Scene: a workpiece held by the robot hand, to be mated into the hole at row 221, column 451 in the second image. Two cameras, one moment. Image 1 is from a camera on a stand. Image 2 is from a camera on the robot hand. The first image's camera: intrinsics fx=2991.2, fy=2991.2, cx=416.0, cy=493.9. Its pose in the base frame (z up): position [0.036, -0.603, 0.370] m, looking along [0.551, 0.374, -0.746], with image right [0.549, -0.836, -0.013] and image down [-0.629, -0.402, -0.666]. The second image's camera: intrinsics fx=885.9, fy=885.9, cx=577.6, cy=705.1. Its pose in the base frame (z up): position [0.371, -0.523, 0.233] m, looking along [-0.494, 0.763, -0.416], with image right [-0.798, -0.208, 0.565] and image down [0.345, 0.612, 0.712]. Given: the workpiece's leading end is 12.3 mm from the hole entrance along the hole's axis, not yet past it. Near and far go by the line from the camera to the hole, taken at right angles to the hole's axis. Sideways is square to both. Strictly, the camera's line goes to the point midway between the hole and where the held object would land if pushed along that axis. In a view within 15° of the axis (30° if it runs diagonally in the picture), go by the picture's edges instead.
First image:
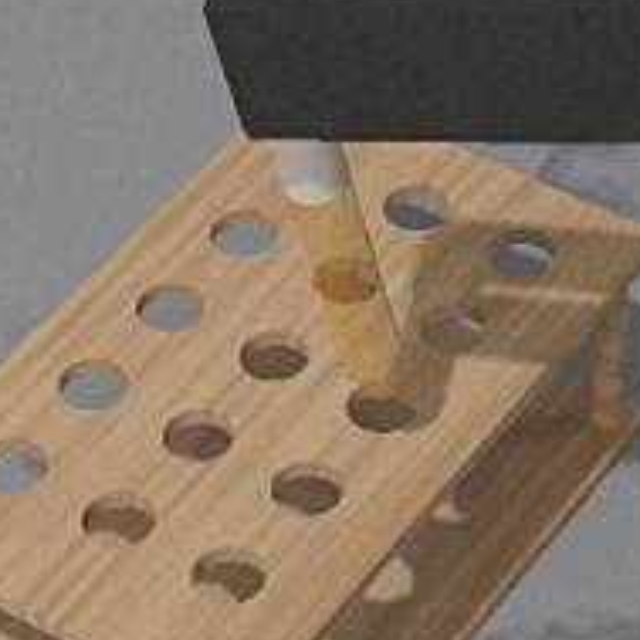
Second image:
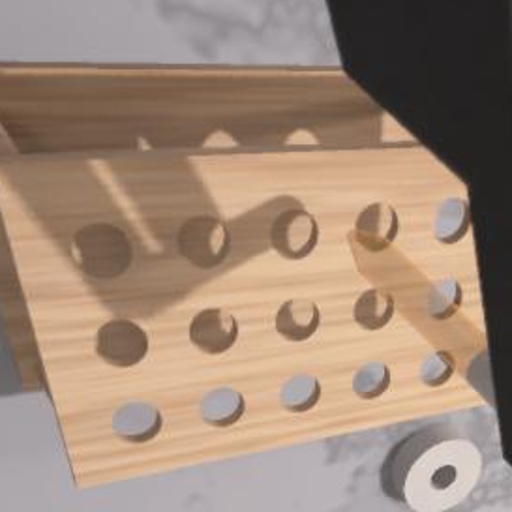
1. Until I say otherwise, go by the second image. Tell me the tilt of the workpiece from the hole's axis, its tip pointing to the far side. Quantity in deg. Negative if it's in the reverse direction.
-11
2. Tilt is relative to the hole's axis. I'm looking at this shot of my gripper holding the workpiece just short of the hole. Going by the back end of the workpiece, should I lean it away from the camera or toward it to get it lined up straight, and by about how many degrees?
Toward the camera, 11°
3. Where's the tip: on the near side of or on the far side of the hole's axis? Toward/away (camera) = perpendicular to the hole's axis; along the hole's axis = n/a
near side
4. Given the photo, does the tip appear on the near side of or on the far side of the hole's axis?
near side
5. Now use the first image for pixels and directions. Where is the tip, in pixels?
(383, 393)
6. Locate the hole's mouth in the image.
(228, 575)
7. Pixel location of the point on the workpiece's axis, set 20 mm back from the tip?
(355, 302)
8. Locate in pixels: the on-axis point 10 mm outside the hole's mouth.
(224, 529)
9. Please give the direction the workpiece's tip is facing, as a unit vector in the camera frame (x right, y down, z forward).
[0.19, 0.61, 0.77]
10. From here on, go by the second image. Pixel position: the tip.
(351, 234)
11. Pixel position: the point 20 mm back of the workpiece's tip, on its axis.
(408, 290)
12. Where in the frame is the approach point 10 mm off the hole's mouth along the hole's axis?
(473, 242)
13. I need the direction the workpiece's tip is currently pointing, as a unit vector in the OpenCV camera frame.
[-0.65, -0.72, 0.25]
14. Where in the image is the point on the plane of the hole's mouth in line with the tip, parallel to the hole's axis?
(325, 206)
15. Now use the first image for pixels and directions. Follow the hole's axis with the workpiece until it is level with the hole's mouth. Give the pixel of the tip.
(385, 450)
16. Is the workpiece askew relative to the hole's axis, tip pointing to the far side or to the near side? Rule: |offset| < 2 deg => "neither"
far side
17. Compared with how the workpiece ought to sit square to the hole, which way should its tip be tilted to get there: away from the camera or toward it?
Toward it
